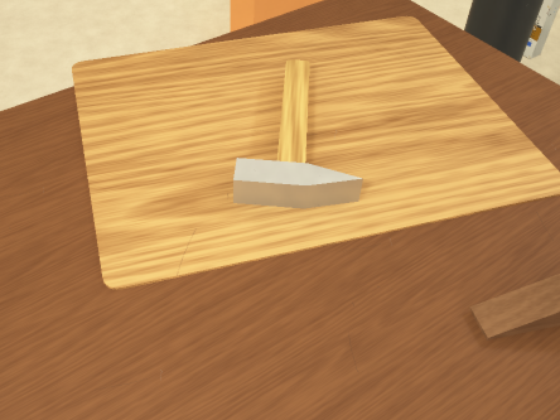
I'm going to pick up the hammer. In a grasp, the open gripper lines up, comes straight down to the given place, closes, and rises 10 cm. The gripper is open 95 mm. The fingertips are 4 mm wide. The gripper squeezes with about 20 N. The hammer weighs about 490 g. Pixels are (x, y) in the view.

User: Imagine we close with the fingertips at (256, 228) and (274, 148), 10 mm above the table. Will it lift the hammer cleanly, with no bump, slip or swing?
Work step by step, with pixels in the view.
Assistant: Way in: clear.
The fingers overlap it by 16 mm from their tips.
Width at the pads: 26 mm
Once gripped, the pads press on it about 5° from head-on.
Weight: about 490 g
Center of mass: (286, 177), 18 mm horizontally from the middle of where it's gripped
The pads can hold that.
Answer: Yes.
